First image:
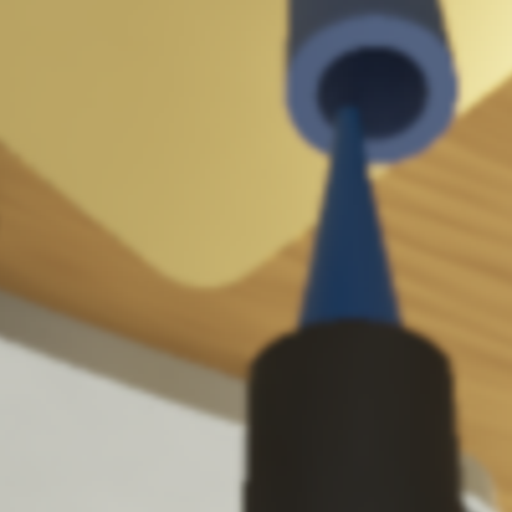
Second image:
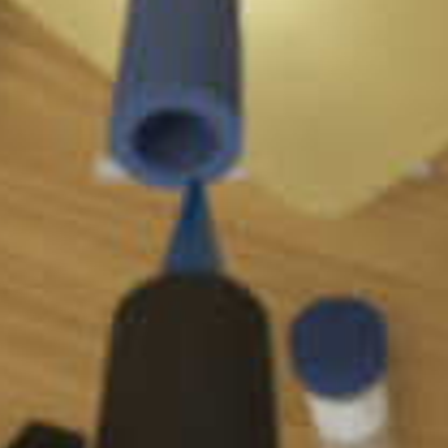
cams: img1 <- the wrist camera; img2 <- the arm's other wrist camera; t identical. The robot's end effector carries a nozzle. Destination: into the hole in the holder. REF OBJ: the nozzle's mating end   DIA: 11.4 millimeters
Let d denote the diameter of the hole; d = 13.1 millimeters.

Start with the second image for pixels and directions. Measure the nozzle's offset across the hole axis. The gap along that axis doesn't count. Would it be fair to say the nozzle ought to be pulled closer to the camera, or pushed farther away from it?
pulled
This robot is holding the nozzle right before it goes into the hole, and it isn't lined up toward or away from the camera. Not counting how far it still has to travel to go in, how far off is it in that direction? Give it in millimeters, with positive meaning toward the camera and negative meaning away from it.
-1.5 mm
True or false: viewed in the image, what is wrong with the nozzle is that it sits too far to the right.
True
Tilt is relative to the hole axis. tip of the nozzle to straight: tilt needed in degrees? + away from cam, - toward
-13°
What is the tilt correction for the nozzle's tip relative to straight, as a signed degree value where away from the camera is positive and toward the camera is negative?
-13°
